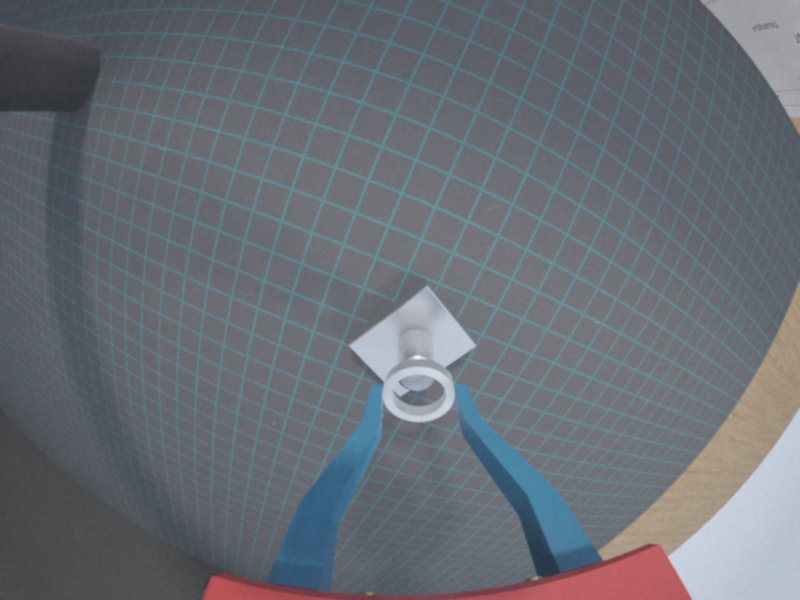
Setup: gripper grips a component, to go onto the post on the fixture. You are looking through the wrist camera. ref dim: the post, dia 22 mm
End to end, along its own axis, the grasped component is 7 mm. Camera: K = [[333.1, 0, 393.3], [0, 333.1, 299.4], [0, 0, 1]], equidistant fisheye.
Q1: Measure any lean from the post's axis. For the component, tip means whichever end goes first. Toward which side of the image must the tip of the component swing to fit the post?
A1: Left
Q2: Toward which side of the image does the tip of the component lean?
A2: Right
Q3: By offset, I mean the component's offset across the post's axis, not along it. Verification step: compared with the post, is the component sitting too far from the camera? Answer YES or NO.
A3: NO
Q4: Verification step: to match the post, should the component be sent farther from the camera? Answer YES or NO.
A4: YES
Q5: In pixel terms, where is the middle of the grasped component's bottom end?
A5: (418, 387)
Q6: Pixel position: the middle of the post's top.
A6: (417, 376)
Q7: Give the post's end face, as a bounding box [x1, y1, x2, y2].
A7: [399, 361, 434, 390]
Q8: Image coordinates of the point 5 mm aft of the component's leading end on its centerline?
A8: (418, 393)
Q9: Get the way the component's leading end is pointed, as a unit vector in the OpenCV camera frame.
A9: [0.08, -0.40, 0.91]
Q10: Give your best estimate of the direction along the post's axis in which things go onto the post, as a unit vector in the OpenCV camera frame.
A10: [0.04, -0.35, 0.94]
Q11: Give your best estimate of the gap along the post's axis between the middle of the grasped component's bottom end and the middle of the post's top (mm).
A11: 12.9
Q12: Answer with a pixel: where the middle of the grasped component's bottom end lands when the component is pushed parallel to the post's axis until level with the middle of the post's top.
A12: (418, 372)
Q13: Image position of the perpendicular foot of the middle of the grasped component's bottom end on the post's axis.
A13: (417, 390)
